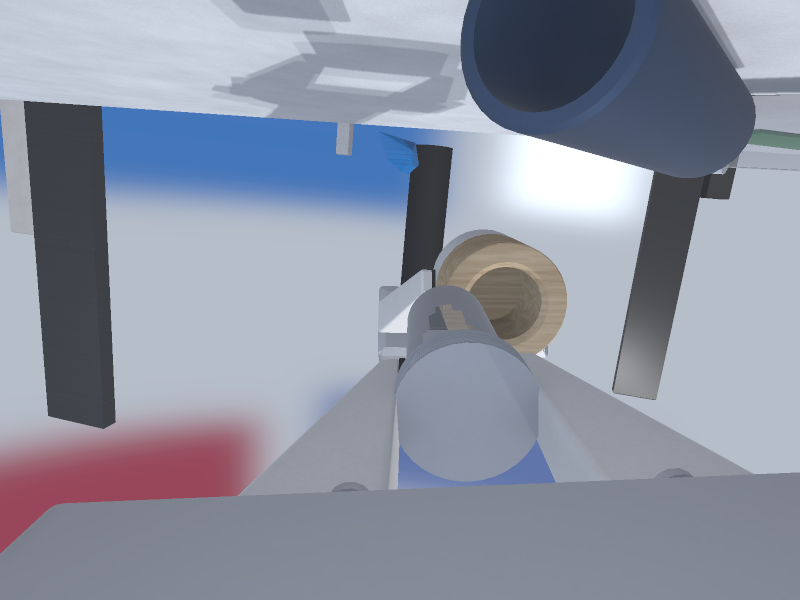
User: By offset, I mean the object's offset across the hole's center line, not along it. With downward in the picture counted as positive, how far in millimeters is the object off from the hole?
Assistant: +2.6 mm

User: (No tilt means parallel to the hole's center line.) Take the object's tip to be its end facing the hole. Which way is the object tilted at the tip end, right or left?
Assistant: Right

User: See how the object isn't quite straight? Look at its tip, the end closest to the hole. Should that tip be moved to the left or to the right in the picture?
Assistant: Left

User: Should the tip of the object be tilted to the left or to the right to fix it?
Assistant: The tip should be tilted to the left.

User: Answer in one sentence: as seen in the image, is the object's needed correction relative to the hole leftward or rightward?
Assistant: Its needed correction is rightward.
